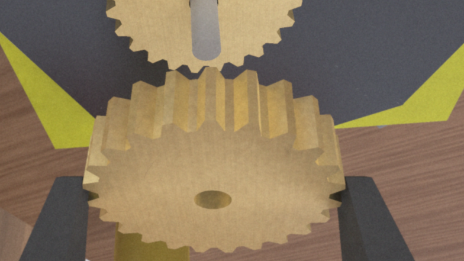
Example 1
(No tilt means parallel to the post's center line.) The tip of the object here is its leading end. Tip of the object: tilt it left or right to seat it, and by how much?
Left by 3°
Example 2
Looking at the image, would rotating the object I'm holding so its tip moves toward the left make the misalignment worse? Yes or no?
No
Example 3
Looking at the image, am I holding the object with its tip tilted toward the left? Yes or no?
No
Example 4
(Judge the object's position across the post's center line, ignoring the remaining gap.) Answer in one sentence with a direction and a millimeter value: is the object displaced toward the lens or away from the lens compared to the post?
It is displaced 1 mm away from the lens.
